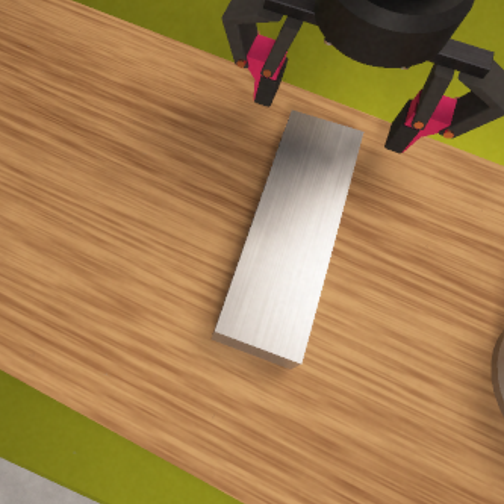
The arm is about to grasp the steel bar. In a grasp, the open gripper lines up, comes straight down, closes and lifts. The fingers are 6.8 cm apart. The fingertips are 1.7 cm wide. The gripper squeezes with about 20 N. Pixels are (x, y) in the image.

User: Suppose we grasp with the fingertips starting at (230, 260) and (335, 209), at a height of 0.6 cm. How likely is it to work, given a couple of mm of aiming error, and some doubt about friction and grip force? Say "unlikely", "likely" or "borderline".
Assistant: unlikely
